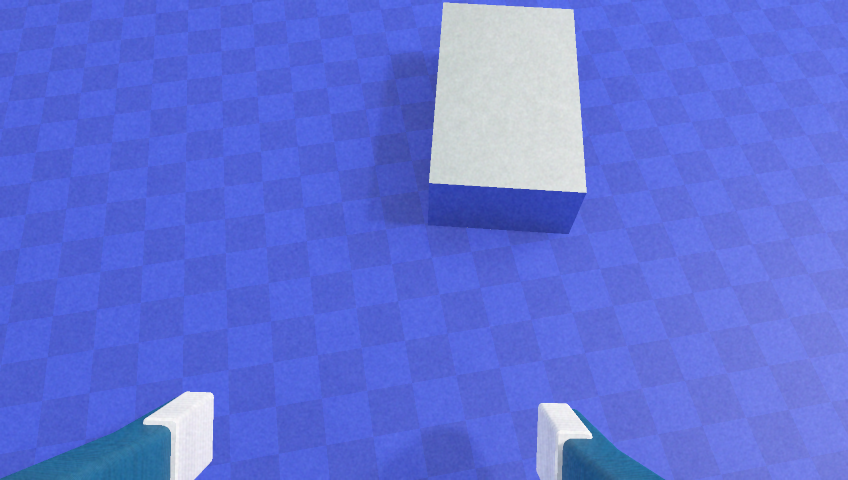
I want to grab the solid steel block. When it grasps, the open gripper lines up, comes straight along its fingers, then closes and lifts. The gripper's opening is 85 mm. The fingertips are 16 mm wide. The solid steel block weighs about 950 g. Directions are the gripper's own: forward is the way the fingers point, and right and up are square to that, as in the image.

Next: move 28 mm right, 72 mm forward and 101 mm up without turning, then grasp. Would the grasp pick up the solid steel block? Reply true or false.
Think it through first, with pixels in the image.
Open fingertips: (360, 103) and (586, 109)
Their height above the table: 16 mm
Way in: clear.
The fingers overlap it by 17 mm from their tips.
Width at the pads: 51 mm
Once gripped, the pads press on it head-on.
Weight: about 950 g
Center of mass: (503, 113)
The pads can hold that.
Answer: true
